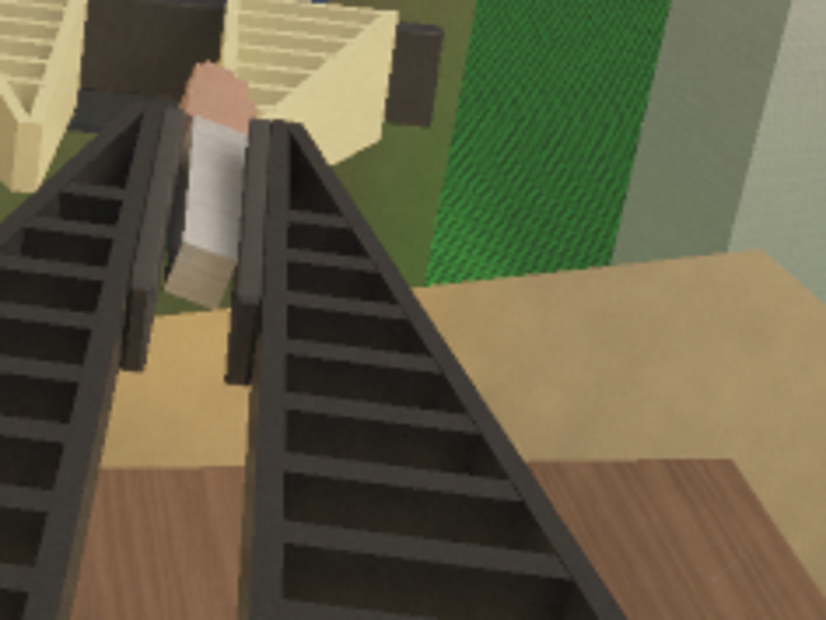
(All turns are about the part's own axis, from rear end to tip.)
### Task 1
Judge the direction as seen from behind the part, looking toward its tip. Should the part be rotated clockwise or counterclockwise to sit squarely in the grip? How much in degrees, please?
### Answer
counterclockwise, 14.6°
